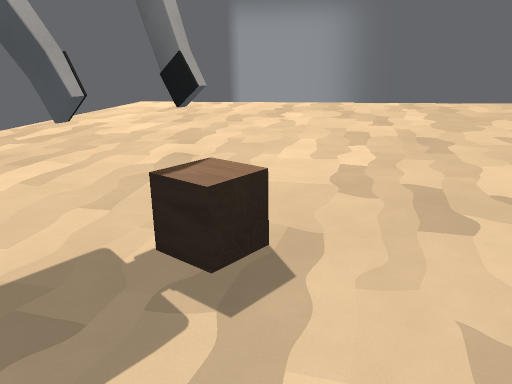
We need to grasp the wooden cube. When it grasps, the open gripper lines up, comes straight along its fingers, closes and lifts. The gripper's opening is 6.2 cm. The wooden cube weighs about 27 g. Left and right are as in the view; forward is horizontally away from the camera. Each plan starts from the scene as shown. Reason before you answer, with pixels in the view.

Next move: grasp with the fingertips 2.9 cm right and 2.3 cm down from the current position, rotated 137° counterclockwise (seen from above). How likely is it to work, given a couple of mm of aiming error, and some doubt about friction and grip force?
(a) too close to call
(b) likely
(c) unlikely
Open fingertips: [138, 151] and [265, 145]
Their height above the table: 3.8 cm
Way in: clear.
The fingers overlap it by 0.4 cm from their tips.
They meet a corner or a slope.
That's too steep for friction to hold.
Answer: c

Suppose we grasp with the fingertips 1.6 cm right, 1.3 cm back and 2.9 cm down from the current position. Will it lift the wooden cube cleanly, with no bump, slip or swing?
Open fingertips: [113, 181] and [216, 155]
Their height above the table: 3.2 cm
Way in: clear.
Between the pads: nothing. They close 0.3 cm short of it.
Answer: No.

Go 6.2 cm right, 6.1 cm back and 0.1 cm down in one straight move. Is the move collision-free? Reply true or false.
Path of the gripper's tip: [138, 102] to [273, 120]
Height above the table: 6.1 cm to 6.0 cm
Nothing is in the way.
Answer: true

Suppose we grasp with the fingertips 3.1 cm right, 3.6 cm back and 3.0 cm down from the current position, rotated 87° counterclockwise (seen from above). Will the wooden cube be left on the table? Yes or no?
Open fingertips: [154, 171] and [253, 197]
Their height above the table: 3.1 cm
Way in: clear.
The fingers overlap it by 1.1 cm from their tips.
Width at the pads: 3.5 cm
Once gripped, the pads press on it head-on.
Weight: about 27 g
Center of mass: [211, 209]
The pads can hold that.
Answer: No

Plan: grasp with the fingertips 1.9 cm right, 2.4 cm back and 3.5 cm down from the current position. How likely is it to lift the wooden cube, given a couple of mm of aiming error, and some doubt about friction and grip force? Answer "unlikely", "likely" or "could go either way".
Open fingertips: [115, 203] and [222, 171]
Their height above the table: 2.7 cm
Way in: clear.
The fingers overlap it by 0.8 cm from their tips.
Width at the pads: 3.5 cm
Once gripped, the pads press on it head-on.
Weight: about 27 g
Center of mass: [211, 209]
The pads can hold that.
Answer: likely
